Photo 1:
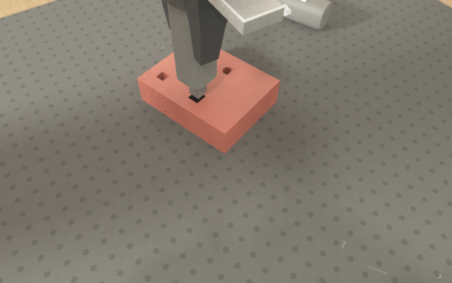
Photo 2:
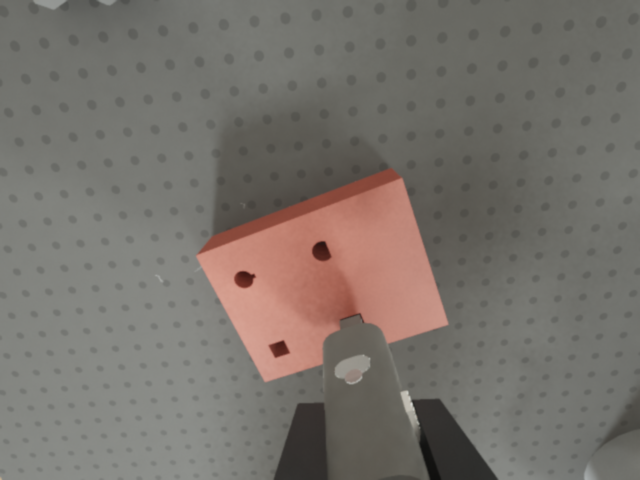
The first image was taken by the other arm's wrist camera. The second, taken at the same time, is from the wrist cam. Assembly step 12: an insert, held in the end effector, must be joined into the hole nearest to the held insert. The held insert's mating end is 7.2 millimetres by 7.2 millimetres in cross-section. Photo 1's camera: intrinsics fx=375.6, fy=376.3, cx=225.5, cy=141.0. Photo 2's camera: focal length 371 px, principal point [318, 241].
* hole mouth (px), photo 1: [196, 96]
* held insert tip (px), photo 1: [198, 92]
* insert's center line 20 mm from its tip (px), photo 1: [196, 66]
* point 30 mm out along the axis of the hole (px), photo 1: [193, 55]
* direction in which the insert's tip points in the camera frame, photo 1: [-0.01, 0.59, 0.81]
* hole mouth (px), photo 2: [353, 325]
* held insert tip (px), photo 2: [352, 325]
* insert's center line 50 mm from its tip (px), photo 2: [376, 463]
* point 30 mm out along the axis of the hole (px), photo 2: [362, 388]
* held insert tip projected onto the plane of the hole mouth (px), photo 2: [352, 321]
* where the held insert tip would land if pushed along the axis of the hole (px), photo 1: [198, 95]
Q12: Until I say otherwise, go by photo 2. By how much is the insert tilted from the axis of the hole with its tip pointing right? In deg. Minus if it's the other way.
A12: -1.3
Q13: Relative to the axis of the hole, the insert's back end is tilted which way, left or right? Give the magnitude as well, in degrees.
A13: right, 1.3°
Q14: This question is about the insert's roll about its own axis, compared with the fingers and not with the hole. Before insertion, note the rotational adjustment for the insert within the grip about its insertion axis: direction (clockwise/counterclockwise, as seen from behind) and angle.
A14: Clockwise, 19.2°
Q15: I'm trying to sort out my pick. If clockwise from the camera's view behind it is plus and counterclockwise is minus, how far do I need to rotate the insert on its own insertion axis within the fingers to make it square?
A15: 19.2°
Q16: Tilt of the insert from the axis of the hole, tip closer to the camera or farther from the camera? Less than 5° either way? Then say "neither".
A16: neither
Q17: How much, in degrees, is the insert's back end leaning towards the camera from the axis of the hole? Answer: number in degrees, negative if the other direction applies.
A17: -0.8
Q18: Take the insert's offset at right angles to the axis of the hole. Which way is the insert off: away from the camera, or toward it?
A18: toward
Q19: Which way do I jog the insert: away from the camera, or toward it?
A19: away
